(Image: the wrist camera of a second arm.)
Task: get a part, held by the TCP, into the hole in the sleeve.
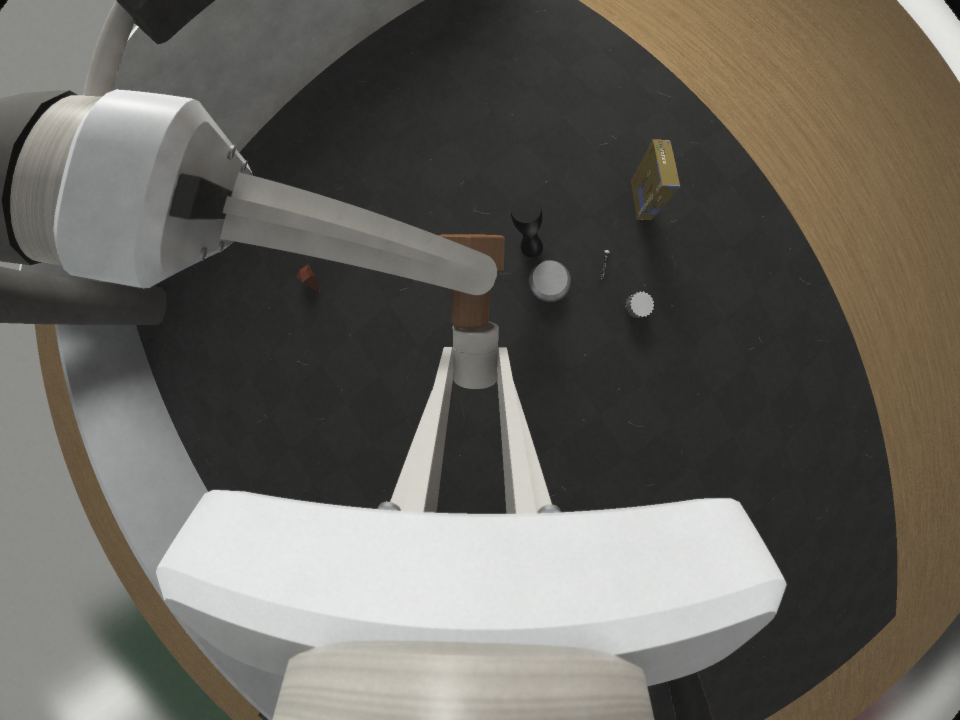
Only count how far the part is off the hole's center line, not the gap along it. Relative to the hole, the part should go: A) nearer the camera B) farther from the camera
B
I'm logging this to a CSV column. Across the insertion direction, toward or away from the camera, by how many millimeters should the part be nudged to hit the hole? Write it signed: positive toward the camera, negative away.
-2.5
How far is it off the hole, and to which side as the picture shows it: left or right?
2.7 mm to the left
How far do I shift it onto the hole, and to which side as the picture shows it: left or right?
2.7 mm to the right
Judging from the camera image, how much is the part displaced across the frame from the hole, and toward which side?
2.7 mm toward the left
